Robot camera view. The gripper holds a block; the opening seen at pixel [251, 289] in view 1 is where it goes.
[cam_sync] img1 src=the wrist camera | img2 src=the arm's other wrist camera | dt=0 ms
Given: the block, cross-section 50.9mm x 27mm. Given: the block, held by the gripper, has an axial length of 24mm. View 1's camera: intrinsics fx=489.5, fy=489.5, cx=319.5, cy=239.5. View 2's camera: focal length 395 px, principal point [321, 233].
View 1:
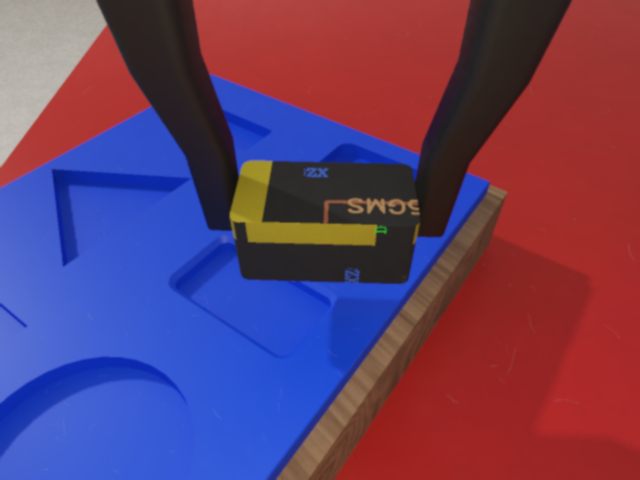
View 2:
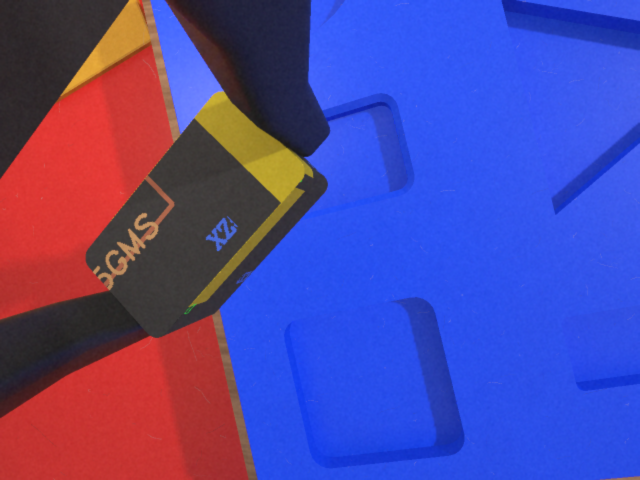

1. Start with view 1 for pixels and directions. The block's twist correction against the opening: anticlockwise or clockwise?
The twist correction is clockwise.
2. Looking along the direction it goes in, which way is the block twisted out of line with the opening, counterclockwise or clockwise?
It's twisted 33° counterclockwise out of line.
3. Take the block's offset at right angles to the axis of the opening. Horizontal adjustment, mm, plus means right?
-25.5 mm
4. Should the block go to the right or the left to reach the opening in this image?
The left
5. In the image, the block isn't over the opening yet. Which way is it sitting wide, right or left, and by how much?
Right, 25.5 mm
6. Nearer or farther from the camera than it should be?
nearer
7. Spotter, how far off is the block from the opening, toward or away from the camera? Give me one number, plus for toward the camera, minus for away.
+4.4 mm
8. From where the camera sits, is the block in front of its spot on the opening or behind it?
in front
